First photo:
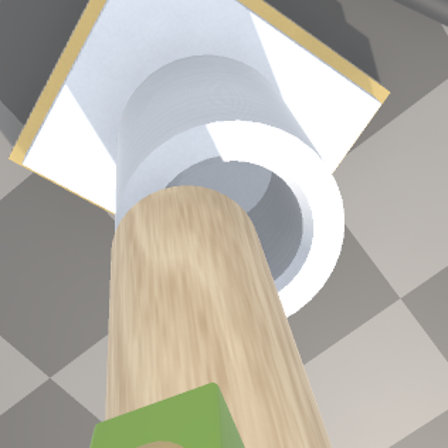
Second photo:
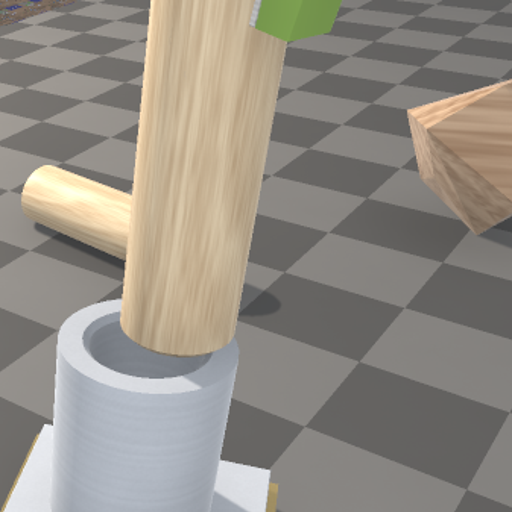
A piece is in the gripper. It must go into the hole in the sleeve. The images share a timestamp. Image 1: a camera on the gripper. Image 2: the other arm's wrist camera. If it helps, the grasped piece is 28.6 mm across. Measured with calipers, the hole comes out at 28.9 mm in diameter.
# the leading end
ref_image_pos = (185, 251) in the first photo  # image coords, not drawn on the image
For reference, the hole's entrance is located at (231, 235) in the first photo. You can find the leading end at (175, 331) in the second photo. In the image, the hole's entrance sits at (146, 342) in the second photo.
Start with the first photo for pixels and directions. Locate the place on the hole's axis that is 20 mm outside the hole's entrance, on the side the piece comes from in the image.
(245, 284)
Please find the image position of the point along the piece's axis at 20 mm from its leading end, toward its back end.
(193, 301)
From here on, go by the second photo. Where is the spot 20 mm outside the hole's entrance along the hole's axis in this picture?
(154, 272)
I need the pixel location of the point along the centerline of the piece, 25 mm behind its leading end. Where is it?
(187, 244)
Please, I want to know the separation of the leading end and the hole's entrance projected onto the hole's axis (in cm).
0.02
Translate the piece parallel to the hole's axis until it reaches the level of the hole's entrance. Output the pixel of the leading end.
(175, 331)
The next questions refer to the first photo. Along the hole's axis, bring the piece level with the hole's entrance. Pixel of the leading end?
(185, 251)
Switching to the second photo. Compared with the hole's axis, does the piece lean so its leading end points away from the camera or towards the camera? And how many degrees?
0.0°
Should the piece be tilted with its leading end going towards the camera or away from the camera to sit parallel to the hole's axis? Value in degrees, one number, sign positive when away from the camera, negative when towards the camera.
0.0
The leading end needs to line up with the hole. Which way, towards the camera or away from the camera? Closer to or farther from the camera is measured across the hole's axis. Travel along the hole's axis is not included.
Towards
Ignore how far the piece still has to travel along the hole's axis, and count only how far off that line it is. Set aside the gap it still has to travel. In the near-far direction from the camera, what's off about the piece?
It's too far from the camera.
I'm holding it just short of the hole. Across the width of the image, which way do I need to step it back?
To the left.
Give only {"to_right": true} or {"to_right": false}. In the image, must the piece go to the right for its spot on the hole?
{"to_right": false}
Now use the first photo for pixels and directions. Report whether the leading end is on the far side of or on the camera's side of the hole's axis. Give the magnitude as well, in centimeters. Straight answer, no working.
0.12 cm to the far side
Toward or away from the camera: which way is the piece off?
Away from the camera
